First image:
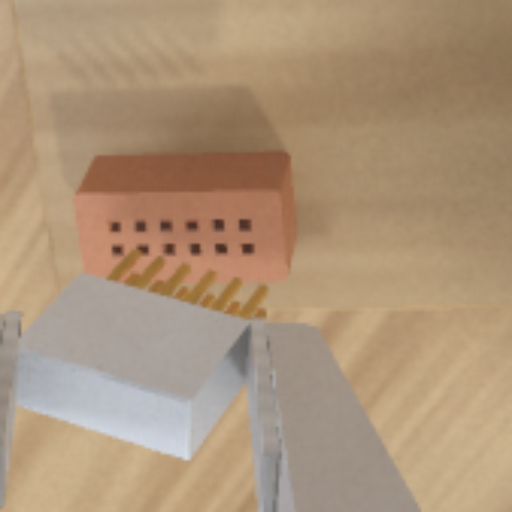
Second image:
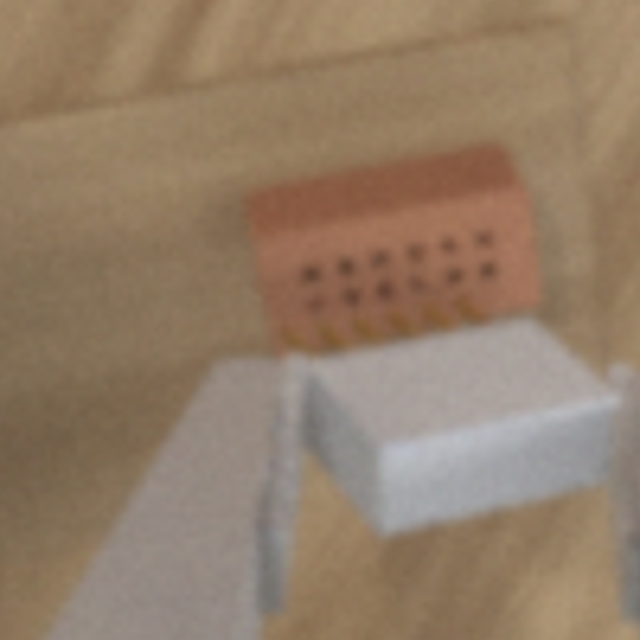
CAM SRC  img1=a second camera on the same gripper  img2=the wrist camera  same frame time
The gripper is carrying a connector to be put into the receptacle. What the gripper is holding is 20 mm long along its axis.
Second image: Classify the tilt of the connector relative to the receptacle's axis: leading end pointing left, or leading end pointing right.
left
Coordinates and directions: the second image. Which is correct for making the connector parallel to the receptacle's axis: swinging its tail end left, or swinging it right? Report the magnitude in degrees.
left, 14.8°
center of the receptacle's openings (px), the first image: (180, 238)
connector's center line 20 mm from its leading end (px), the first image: (98, 404)
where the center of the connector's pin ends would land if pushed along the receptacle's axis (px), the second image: (357, 280)
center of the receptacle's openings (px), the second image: (401, 272)
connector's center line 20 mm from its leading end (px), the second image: (503, 467)
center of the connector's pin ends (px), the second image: (374, 334)
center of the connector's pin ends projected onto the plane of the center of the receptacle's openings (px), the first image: (213, 238)
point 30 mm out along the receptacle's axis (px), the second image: (479, 496)
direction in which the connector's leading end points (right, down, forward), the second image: [-0.45, -0.33, 0.83]
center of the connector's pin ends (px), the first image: (199, 282)
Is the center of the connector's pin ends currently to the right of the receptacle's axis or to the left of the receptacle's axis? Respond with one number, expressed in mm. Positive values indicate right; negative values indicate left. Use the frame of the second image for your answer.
-3.1
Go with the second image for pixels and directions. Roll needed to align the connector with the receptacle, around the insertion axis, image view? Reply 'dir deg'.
ccw 9.0
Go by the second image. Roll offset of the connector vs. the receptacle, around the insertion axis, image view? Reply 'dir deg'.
cw 9.0
